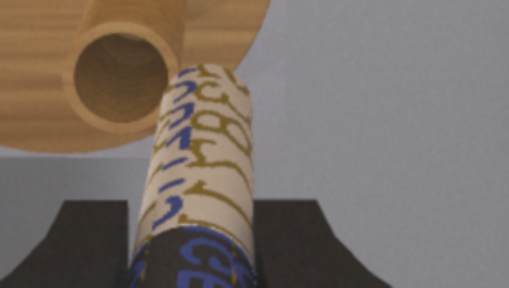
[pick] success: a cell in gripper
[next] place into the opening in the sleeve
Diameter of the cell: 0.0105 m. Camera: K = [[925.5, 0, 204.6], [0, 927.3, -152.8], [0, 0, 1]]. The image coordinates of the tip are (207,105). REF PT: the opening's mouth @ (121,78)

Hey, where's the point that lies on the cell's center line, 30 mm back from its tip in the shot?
(193,264)
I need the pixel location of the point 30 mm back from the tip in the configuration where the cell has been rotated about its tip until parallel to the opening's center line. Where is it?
(204,258)
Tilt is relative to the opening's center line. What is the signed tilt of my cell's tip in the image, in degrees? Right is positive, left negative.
2°
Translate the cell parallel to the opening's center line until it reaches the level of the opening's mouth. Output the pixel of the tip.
(207,83)
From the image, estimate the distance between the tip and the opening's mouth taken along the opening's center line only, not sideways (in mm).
6.3 mm
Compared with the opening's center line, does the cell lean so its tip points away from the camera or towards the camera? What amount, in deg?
Towards, 1°
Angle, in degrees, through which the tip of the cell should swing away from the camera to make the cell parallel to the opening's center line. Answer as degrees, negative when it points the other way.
1
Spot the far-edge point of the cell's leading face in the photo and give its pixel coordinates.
(201,145)
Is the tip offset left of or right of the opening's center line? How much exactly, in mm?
Right, 10.7 mm
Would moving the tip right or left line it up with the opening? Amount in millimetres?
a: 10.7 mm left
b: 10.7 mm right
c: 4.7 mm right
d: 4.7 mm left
a
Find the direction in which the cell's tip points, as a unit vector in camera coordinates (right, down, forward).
[0.04, -0.18, 0.98]
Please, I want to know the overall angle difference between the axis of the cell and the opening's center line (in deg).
2°
